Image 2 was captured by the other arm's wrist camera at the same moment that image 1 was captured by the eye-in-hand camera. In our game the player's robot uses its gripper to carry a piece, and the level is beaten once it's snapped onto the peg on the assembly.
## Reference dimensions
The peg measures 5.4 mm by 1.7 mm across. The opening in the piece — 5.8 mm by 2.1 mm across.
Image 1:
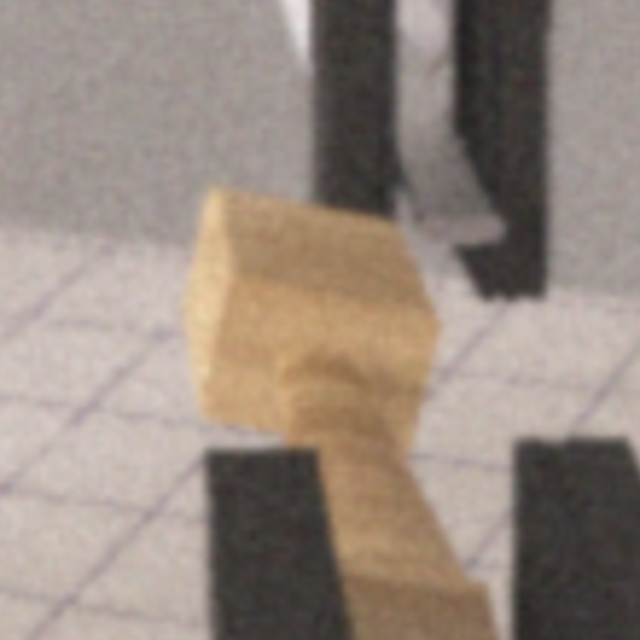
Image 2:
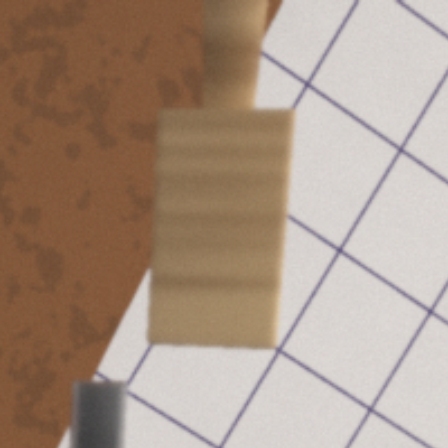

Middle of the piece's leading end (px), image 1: (291, 268)
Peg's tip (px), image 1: (460, 230)
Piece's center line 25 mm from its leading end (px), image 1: (327, 390)
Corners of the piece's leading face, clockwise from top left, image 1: (210, 183), (402, 223), (370, 351), (181, 314)
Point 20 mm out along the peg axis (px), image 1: (499, 318)
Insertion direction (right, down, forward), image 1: [-0.03, -0.36, 0.93]
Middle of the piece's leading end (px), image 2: (213, 341)
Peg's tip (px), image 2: (99, 382)
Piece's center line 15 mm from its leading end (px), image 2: (223, 178)
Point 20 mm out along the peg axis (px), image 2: (111, 164)
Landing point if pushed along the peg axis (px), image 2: (209, 382)
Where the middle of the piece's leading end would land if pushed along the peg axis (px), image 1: (287, 251)
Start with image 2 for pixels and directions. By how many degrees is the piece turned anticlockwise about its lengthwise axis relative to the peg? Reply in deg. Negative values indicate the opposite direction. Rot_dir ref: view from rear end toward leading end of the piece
-14
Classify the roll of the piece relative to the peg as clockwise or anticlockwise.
Clockwise
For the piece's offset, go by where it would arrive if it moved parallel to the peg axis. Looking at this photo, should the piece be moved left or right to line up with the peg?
It should be moved left.
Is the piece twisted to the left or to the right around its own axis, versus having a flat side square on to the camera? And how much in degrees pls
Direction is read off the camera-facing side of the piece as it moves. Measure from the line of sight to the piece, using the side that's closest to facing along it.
3° left
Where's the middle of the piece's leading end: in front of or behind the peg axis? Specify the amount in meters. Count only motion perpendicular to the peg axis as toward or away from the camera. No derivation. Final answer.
0.003 m behind
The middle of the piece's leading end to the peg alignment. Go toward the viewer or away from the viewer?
Toward
